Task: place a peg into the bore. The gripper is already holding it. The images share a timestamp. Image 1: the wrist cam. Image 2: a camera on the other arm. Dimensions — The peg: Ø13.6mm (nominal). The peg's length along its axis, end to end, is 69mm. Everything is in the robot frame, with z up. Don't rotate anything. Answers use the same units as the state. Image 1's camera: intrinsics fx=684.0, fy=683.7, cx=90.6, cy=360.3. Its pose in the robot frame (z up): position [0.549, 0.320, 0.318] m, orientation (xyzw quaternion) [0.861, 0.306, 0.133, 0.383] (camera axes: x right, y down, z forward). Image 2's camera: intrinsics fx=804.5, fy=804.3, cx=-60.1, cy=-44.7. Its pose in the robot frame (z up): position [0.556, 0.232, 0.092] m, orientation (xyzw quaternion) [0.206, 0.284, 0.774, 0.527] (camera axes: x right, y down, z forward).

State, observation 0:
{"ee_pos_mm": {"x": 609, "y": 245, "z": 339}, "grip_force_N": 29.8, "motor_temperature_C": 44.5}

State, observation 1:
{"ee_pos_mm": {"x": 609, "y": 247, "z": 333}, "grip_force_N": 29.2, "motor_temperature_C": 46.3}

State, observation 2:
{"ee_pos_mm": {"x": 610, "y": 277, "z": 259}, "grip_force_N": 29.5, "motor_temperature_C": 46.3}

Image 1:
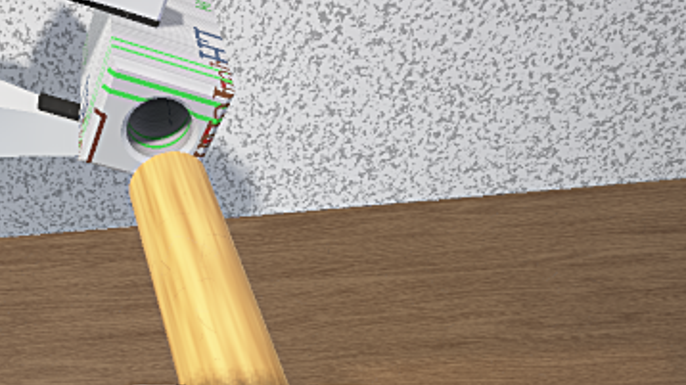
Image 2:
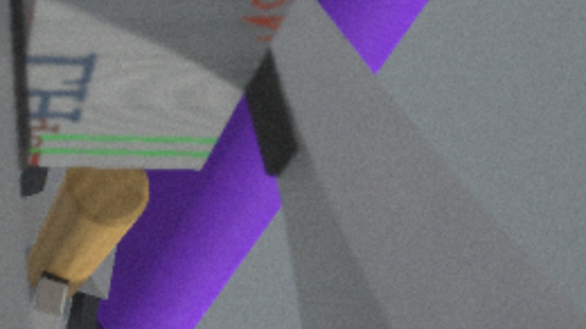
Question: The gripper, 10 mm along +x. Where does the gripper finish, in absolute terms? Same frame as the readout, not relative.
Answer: {"x": 620, "y": 277, "z": 259}
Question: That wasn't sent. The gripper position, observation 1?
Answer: {"x": 609, "y": 247, "z": 333}
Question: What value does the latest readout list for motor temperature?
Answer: 46.3 C
